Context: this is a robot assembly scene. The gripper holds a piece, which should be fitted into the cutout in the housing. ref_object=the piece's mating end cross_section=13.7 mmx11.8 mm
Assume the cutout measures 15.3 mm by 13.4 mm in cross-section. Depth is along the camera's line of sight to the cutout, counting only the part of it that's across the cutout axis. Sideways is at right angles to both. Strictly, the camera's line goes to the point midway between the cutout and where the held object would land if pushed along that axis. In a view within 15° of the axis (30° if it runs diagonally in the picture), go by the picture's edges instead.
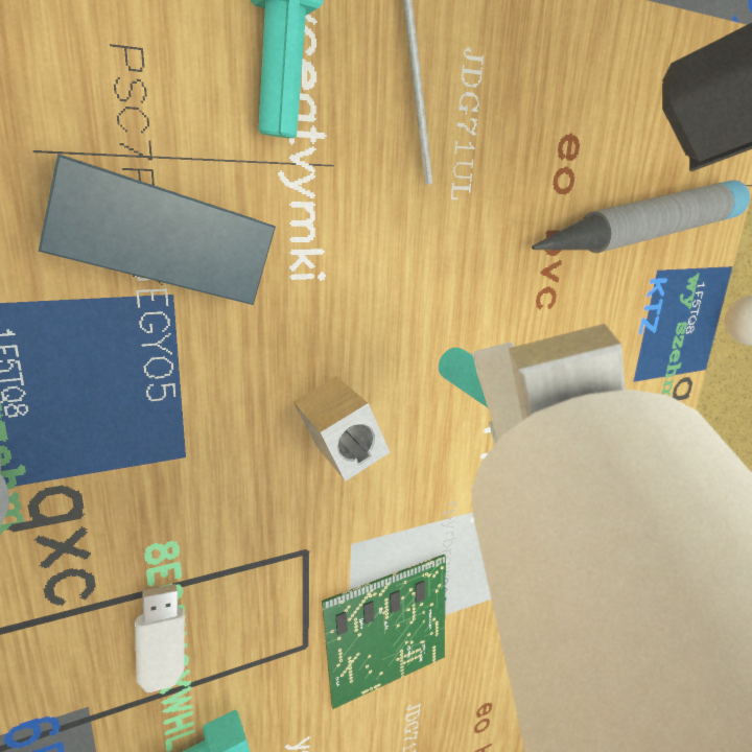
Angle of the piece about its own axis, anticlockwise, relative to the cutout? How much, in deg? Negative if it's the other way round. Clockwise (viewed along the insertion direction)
-3
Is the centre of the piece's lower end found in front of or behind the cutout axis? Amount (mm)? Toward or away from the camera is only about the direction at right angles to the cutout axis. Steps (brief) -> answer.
Leading end at [451, 362], cutout at [356, 442]
Gap along the axis ≈ 11.6 mm
Pushed straight in, it lands at [434, 352]
Its miss has a component of 7.0 px away from the viewer
Scale that way ≈ 2.26 px/mm
Offset = 7.0 / 2.26 = 3.1 mm
So: Behind, 3.1 mm
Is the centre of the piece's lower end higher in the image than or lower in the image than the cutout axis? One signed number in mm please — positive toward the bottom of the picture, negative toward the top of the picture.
-42.4
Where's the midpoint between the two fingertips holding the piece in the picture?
[502, 395]
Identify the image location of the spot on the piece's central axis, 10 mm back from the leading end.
[468, 373]
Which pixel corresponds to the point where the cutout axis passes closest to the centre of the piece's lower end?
[370, 457]
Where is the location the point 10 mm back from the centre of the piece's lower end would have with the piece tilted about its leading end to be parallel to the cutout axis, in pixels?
[468, 372]
